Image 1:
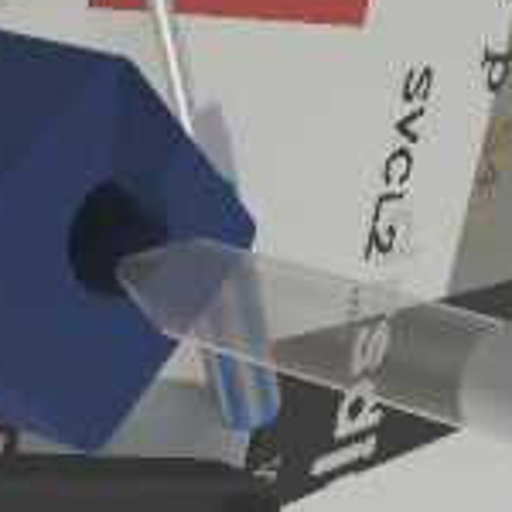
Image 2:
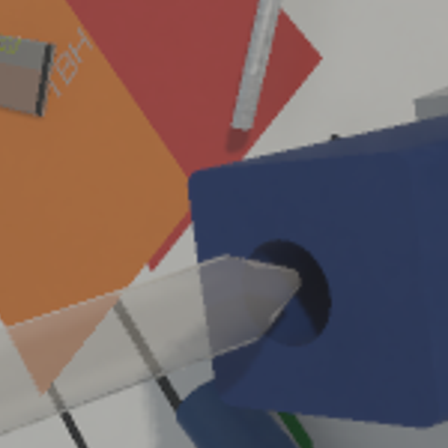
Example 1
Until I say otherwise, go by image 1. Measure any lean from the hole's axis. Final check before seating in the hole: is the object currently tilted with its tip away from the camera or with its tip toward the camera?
It is tilted with its tip 3° away from the camera.
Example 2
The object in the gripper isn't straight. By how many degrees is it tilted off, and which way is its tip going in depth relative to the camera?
3°, tip away from the camera
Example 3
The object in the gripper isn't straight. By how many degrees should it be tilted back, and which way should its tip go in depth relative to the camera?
3°, tip toward the camera
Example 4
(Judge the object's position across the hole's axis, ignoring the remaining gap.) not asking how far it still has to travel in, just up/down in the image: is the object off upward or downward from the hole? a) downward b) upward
a
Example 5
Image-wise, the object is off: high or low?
Low
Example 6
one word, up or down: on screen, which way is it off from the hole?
down
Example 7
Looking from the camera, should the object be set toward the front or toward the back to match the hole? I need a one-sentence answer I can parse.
It should be set toward the front.
